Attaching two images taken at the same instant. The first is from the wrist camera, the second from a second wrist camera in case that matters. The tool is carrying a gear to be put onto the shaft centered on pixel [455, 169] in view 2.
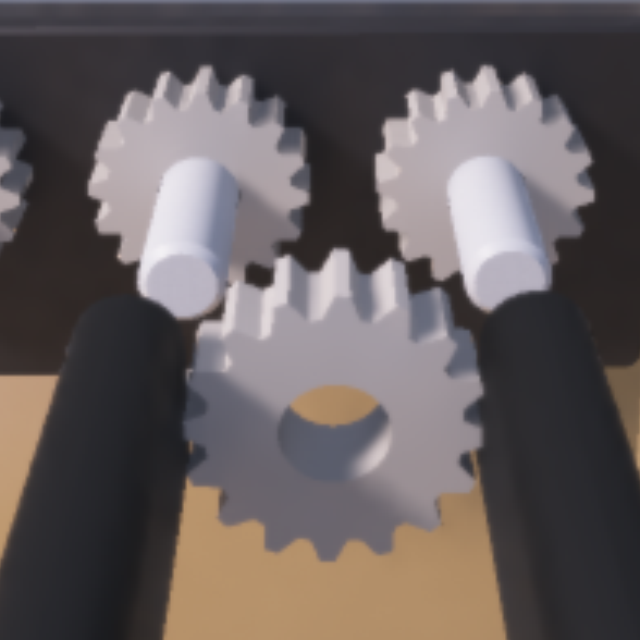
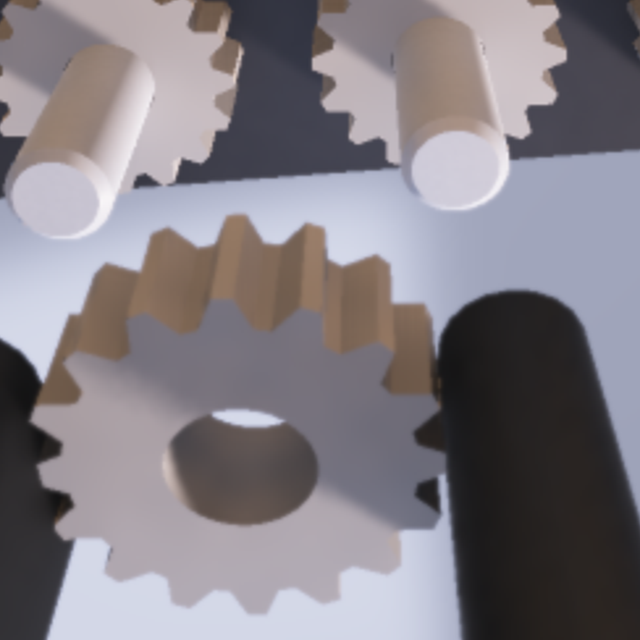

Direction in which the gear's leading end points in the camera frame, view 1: [-0.04, -0.33, 0.94]
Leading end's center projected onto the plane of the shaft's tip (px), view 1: (332, 266)
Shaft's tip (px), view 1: (181, 285)
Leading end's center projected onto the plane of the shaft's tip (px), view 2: (274, 204)
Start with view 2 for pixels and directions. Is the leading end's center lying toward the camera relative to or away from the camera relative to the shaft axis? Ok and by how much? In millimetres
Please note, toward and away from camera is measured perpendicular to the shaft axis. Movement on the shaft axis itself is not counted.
Away, 3.8 mm
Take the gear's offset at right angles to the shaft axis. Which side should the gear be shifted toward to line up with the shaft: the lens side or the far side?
the lens side
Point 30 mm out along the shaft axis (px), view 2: (490, 391)
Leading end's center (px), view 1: (333, 379)
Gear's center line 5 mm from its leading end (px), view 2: (246, 422)
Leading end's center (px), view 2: (252, 373)
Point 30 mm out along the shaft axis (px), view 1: (151, 439)
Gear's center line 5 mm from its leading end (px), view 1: (334, 407)
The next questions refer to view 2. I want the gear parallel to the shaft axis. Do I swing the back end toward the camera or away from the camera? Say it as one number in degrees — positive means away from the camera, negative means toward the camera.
-1
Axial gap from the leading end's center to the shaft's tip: 23.7 mm
